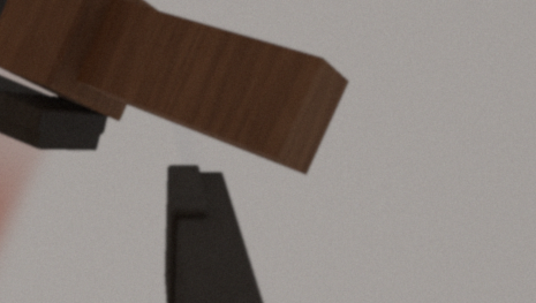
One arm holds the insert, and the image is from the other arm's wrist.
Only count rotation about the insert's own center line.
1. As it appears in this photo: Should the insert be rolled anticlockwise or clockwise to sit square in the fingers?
anticlockwise
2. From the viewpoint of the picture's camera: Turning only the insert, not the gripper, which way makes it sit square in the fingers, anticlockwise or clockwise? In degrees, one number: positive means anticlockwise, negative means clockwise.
+15
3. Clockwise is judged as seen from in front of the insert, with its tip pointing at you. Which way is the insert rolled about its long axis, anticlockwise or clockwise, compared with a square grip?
clockwise
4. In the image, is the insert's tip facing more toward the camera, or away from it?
toward
